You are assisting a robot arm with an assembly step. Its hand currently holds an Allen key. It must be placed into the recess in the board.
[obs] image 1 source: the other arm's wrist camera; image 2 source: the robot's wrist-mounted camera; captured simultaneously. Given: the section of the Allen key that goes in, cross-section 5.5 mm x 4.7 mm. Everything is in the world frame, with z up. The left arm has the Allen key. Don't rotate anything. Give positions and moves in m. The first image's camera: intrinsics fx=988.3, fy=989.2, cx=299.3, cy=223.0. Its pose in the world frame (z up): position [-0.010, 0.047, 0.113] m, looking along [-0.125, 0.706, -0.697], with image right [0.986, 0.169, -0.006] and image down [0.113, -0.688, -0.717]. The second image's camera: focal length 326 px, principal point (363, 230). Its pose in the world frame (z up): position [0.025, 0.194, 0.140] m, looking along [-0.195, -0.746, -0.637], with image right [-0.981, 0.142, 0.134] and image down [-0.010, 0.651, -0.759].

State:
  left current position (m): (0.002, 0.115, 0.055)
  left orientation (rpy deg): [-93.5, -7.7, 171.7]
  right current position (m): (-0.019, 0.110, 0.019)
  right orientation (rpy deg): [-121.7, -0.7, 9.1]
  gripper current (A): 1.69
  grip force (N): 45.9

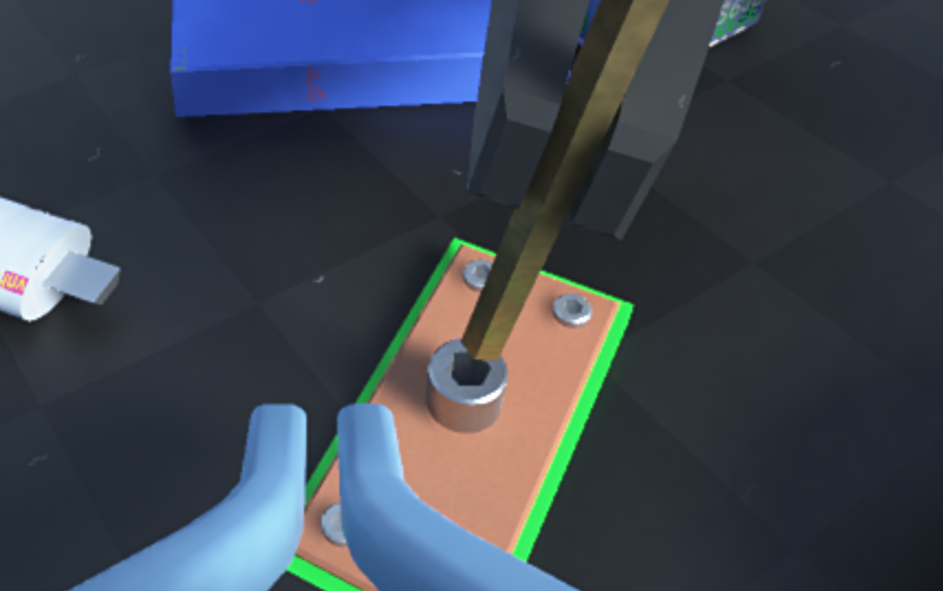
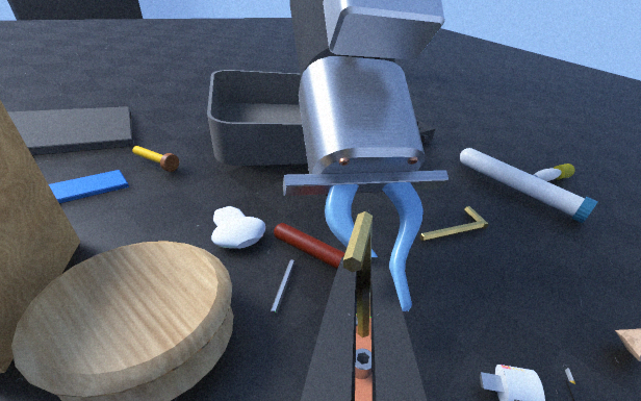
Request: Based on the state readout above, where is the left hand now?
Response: (0.002, 0.115, 0.055)

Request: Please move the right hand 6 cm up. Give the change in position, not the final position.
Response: (0.000, 0.000, 0.060)

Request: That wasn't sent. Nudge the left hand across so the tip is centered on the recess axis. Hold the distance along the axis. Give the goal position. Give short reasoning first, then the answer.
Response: Now at (0.002, 0.115, 0.055)
Move by (-0.001, 0.004, 0.000)
x: 0.002 - 0.001 = 0.001
y: 0.115 + 0.004 = 0.119
z: 0.055 + 0.000 = 0.055
So: (0.001, 0.119, 0.055)

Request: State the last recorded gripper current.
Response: 1.69 A
